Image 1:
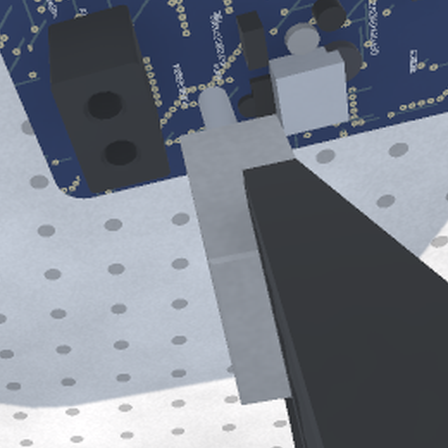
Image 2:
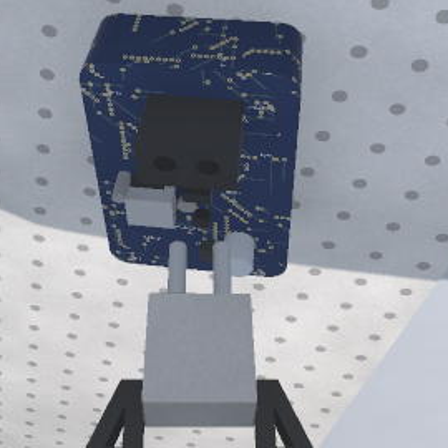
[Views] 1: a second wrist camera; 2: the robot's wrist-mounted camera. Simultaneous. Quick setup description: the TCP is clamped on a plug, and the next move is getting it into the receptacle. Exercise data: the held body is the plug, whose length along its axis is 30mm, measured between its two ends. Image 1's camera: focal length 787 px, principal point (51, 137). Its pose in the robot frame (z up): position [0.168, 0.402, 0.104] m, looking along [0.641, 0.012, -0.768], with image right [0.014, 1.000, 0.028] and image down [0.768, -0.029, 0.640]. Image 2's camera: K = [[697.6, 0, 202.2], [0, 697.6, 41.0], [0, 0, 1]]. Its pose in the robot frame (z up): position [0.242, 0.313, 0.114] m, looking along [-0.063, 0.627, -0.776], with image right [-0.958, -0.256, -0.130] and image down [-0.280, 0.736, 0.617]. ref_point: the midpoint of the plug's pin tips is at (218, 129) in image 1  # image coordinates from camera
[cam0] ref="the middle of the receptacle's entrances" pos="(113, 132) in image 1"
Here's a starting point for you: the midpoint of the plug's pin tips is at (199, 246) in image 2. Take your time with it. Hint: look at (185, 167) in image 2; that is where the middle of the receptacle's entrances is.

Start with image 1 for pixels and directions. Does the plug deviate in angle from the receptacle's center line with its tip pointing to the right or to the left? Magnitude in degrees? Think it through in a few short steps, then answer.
Tip at (218, 129)
10 mm back along its center line: (235, 182)
If it were straight, that would be at (237, 191)
The difference has a component of 0.4 px to the left
At about 10.13 px/mm, that's 0.4 / 10.13 = 0.0 mm
Its back end leans asin(0.0 / 10) = 0° that way
So: 0°
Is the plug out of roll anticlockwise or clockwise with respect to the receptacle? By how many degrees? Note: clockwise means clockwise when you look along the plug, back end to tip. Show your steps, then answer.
Across its tip, its midline runs from (205, 132) to (232, 126)
Matched to the receptacle, that would run from (205, 132) to (232, 125)
So it's rolled about 2° clockwise
So: 2° clockwise
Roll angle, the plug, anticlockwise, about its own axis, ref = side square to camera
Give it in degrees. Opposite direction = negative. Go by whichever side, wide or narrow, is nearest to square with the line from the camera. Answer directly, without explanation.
-6
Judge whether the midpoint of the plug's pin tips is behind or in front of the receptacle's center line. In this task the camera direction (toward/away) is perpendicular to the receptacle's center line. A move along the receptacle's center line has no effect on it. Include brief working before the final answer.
Image 1: tip at (218, 129), receptacle at (113, 132)
Image 2: tip at (199, 246), receptacle at (185, 167)
Let g be the gap along the axis, d the offset away from image 1's camera, and s the offset to the right in image 1
s ≈ 12.0 mm
In image 1 it looks 1.3 mm out along the axis: 0.64 g + 0.76 d - 0.07 s = 1.3
In image 2 it looks 5.3 mm across the axis (right is positive): -0.99 d + 0.12 s = 5.3
Solving: g = 8.0 mm, d = -3.9 mm
So: in front
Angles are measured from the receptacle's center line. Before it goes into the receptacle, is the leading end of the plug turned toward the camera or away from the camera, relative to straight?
away
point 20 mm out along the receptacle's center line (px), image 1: (130, 254)
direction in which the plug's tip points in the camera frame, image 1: [0.01, -0.54, 0.84]
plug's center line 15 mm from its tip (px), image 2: (199, 322)
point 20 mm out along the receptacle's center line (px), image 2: (167, 262)
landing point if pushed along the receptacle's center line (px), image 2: (205, 211)
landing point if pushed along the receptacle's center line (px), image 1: (206, 87)
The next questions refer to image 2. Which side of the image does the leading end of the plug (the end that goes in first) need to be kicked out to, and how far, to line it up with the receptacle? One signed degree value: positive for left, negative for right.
-7°
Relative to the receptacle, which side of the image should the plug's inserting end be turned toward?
Right
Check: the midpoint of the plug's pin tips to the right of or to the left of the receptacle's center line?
right
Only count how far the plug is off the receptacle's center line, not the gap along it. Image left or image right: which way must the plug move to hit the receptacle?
Image left
